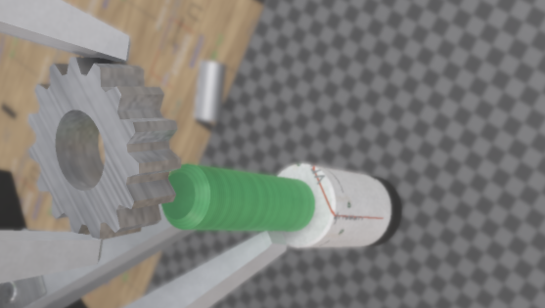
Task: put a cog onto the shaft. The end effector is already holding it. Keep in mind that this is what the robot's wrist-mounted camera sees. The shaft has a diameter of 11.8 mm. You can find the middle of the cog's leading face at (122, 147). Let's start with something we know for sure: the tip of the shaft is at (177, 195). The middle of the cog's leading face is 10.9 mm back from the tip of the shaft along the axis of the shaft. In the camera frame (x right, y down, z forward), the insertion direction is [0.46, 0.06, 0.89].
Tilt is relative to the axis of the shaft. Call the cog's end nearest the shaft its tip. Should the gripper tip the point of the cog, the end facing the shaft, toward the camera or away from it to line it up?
Away from it
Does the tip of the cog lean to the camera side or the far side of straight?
It leans to the camera side, by 3°.
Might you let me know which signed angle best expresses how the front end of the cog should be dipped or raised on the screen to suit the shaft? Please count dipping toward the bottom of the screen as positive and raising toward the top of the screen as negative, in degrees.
+12°
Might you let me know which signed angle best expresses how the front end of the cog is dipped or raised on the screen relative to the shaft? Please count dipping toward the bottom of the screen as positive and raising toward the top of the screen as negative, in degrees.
-12°
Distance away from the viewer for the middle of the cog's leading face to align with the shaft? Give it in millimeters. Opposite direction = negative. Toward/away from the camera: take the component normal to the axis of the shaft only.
-2
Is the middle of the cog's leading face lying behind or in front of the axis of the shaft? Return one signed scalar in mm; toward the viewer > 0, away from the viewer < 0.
-2
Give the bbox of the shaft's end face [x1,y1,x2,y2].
[160, 172, 195, 219]
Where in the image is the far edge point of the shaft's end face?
(160, 193)
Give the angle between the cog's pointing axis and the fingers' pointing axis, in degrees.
12°
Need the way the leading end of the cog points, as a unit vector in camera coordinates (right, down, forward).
[0.52, -0.14, 0.84]
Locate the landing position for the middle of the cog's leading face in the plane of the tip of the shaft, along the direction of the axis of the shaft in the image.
(174, 155)
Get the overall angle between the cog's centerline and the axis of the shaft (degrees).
12°
